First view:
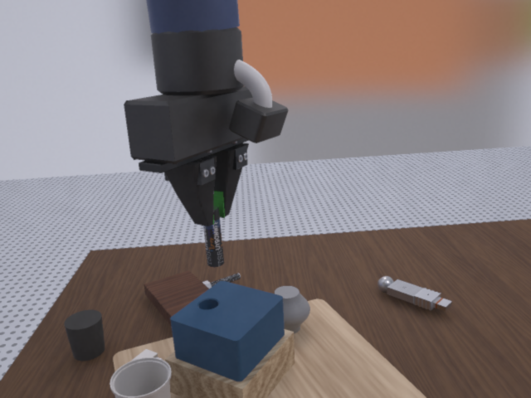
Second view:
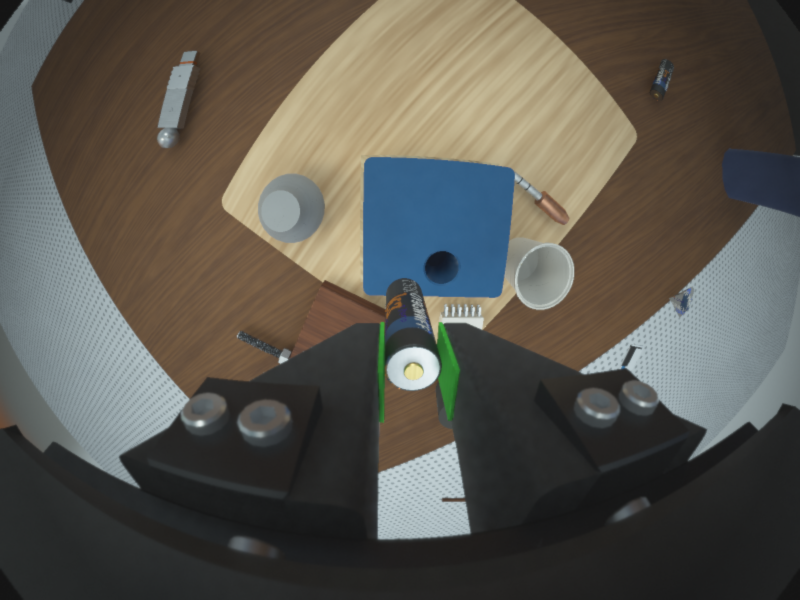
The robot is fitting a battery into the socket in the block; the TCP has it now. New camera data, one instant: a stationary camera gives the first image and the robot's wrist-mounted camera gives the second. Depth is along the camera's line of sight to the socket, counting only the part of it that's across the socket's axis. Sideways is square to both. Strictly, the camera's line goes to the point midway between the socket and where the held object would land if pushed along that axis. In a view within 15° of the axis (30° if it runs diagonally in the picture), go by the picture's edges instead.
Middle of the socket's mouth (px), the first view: (208, 303)
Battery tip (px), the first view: (215, 263)
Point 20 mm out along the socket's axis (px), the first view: (206, 282)
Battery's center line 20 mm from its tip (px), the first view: (213, 242)
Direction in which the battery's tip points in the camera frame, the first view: [0.06, 0.95, 0.30]
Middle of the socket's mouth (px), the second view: (442, 268)
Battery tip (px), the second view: (404, 294)
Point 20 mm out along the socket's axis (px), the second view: (450, 281)
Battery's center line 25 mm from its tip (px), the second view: (407, 323)
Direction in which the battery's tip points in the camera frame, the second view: [-0.03, -0.38, 0.92]
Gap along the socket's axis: 27.2 mm
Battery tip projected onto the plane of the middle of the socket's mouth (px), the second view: (401, 274)
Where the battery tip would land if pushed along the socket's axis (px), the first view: (218, 292)

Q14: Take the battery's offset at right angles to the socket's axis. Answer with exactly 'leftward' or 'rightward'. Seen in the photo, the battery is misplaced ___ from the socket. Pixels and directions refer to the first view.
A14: rightward

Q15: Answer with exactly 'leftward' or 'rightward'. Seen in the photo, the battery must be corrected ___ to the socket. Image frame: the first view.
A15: leftward

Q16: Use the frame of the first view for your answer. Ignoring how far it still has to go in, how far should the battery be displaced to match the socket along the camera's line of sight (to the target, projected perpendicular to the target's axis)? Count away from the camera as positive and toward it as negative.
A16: -17.5 mm

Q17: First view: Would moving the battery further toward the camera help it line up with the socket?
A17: Yes

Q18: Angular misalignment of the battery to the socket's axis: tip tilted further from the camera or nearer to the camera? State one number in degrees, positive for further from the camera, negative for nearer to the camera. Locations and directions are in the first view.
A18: 0

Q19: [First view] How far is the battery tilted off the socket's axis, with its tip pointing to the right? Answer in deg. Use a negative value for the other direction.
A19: 1
